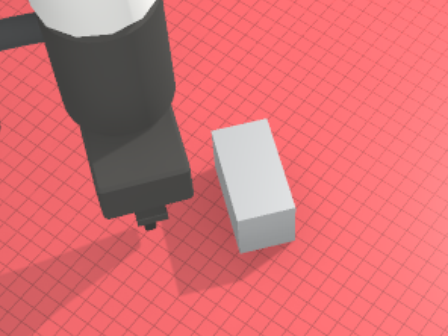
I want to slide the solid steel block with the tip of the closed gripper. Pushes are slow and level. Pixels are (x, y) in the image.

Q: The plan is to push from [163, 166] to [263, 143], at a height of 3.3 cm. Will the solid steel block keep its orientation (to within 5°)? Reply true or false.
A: false
